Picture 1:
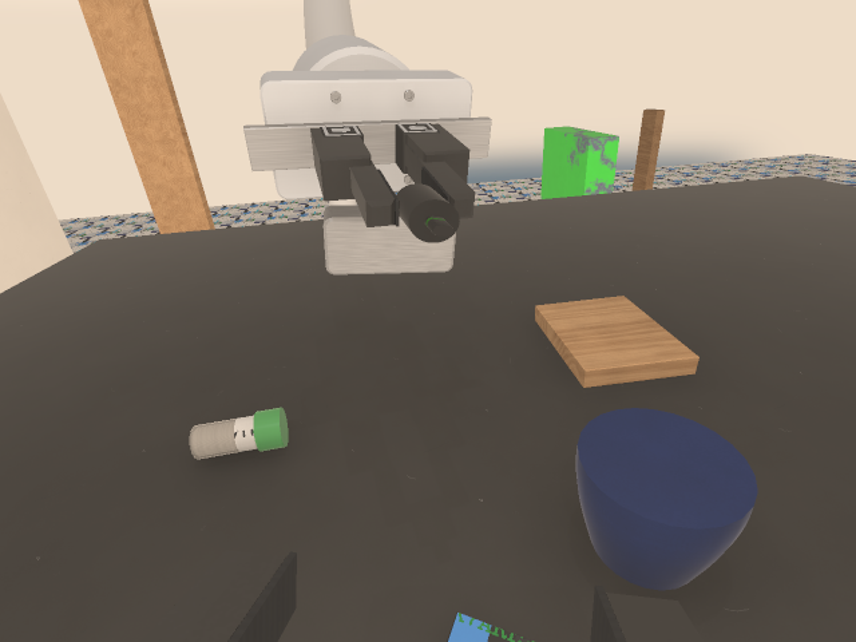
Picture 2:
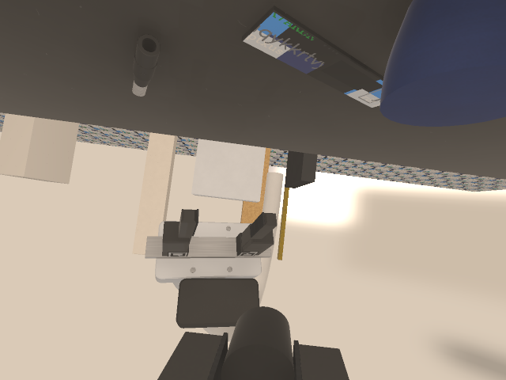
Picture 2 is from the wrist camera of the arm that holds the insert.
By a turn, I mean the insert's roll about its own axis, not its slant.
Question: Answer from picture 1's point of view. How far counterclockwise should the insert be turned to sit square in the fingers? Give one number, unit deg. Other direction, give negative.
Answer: 12

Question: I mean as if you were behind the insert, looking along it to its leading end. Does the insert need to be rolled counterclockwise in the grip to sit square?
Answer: No

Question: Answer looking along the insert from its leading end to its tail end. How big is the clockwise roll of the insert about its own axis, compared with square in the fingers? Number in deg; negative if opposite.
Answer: 12

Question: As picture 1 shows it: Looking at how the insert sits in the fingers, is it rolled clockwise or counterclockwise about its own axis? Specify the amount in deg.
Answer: Clockwise, 12°
